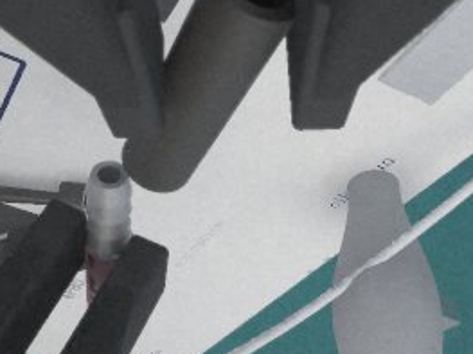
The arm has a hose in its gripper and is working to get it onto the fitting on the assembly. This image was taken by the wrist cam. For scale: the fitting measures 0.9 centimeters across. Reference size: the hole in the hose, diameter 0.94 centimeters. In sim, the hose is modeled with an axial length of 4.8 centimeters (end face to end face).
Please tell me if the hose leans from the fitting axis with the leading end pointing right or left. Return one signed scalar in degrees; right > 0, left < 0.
-14
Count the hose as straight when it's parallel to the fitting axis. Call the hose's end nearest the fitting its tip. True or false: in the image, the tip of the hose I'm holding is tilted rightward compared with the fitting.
False
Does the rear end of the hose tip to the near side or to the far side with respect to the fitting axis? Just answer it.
Near side
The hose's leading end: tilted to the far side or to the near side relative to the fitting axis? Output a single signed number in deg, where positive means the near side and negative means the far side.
-8
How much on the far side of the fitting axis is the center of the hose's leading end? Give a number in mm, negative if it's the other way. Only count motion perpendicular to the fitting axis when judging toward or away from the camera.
+1.7
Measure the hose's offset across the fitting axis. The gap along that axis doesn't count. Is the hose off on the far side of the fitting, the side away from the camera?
Yes
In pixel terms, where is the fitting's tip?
(109, 174)
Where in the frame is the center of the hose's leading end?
(156, 161)
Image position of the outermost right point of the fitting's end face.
(127, 175)
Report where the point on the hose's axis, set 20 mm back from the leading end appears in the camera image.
(192, 100)
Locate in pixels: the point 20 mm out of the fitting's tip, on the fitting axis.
(109, 98)
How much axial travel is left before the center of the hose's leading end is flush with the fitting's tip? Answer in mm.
2.4 mm
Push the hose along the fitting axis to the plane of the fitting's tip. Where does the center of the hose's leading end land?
(156, 169)
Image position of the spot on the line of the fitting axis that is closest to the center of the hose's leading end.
(109, 166)
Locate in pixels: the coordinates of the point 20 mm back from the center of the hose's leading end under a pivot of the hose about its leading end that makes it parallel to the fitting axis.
(163, 84)
